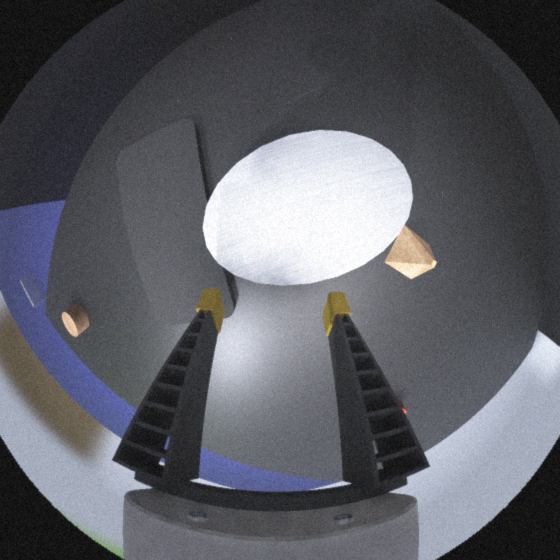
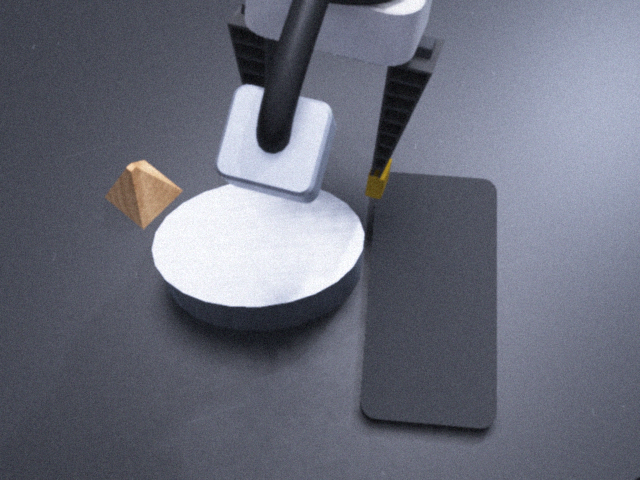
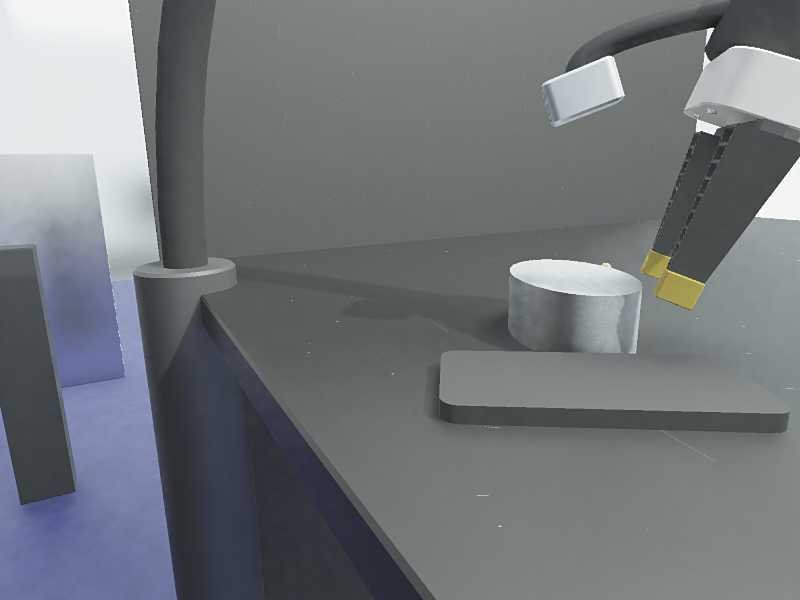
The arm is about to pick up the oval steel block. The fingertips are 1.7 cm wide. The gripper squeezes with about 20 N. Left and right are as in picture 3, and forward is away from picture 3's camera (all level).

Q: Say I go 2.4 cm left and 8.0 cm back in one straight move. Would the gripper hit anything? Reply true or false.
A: false
